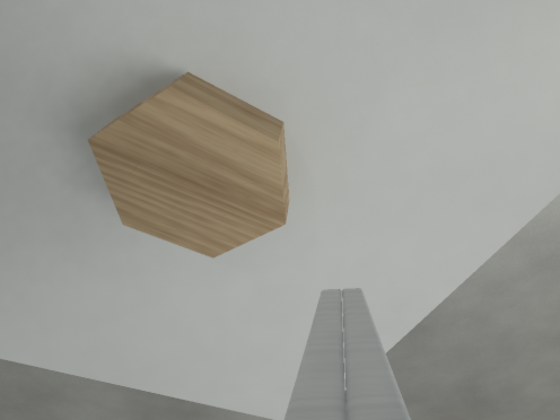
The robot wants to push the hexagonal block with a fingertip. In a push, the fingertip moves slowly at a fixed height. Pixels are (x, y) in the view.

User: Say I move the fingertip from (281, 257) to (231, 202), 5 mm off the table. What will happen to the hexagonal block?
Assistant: It slides along with almost no turn.
